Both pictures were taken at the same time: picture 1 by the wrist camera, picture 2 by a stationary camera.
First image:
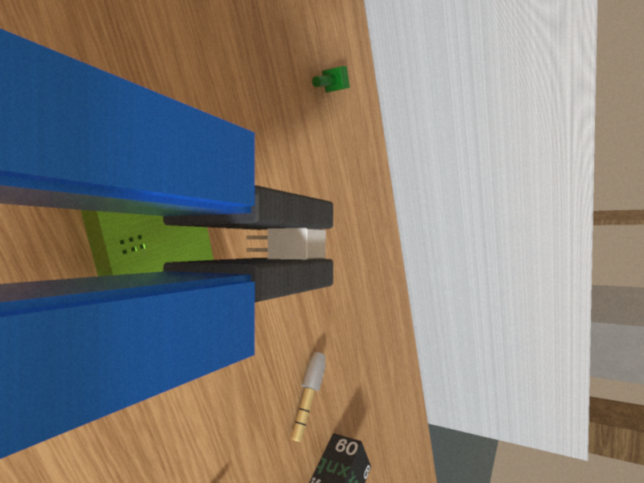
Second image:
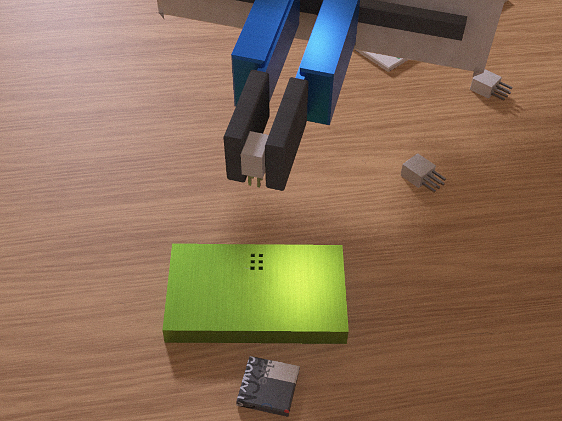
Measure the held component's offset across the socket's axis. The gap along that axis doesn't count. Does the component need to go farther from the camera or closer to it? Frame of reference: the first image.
Closer to the camera, by 1.7 mm.
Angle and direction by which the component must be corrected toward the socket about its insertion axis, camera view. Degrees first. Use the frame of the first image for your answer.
15.1° counterclockwise
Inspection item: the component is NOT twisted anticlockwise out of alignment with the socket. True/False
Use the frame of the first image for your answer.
True
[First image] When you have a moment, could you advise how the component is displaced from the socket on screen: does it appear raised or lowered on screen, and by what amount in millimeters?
Raised, 0.8 mm
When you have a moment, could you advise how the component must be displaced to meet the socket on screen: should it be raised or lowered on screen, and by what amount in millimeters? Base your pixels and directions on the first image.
Lowered, 0.8 mm
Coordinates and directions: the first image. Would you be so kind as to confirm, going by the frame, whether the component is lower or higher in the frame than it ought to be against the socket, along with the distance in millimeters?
Higher, 0.8 mm
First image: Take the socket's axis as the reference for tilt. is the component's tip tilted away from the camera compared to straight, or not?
no
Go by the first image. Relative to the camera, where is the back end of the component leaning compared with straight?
Away from the camera
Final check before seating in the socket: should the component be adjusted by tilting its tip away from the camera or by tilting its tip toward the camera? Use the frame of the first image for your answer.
It should be adjusted by tilting its tip 5.5° away from the camera.
